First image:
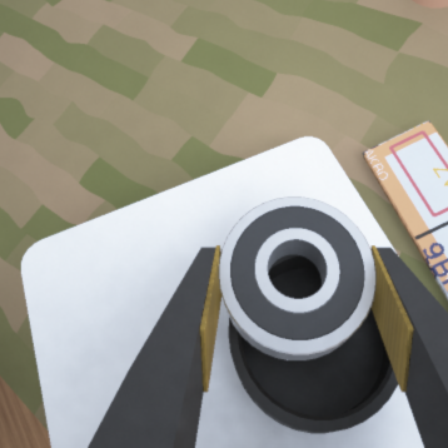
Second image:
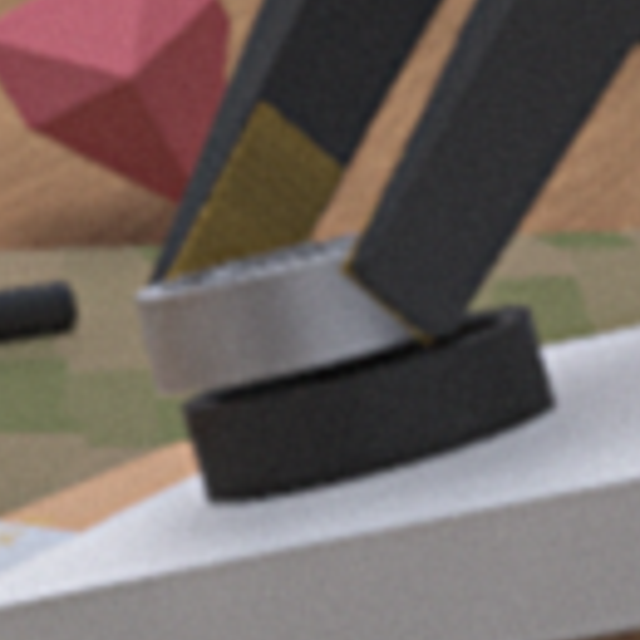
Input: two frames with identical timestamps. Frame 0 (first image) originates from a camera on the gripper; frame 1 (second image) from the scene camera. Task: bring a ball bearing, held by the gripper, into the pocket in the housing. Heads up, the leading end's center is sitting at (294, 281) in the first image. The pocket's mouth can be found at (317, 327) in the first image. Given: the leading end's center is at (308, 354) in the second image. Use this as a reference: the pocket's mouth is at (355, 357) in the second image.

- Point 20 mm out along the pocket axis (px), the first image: (326, 307)
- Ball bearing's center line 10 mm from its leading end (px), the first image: (296, 270)
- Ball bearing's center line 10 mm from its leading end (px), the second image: (287, 273)
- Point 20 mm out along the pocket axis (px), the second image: (310, 198)
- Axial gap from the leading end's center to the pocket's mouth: 2.9 mm
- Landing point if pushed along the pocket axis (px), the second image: (314, 377)
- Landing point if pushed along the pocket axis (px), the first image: (293, 284)

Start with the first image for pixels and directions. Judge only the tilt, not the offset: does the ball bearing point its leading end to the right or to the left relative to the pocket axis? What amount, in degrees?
0 degrees

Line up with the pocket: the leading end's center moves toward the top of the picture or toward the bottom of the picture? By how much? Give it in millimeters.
Down, 10.6 mm

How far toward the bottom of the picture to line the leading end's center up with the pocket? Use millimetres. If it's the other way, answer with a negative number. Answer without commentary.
10.6

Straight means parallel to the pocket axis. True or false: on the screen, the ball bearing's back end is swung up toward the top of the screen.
False

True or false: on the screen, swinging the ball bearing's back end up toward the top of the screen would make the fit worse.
False

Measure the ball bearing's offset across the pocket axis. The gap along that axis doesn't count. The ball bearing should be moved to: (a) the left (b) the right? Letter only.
b

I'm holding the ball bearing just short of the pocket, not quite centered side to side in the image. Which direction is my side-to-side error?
Leftward.
